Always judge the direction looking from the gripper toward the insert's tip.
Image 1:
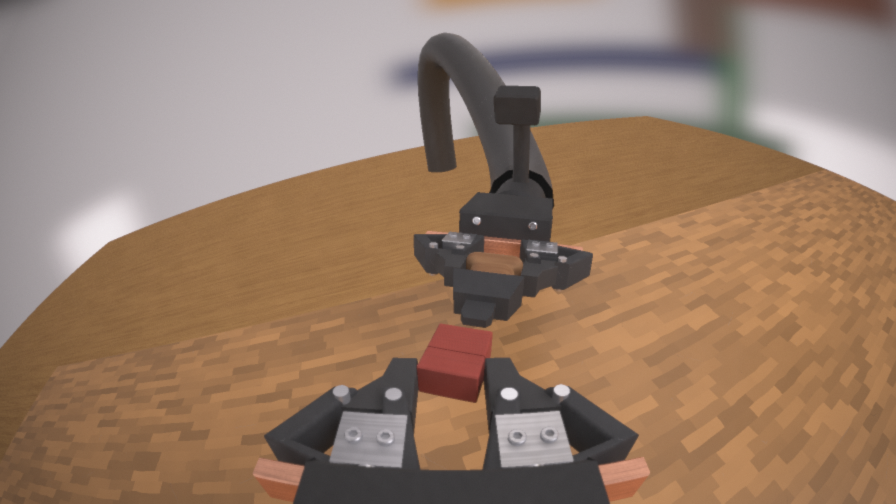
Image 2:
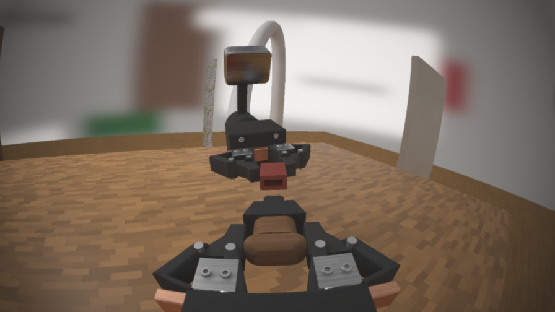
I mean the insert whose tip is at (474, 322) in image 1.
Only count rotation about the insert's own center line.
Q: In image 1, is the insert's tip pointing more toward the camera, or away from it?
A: toward
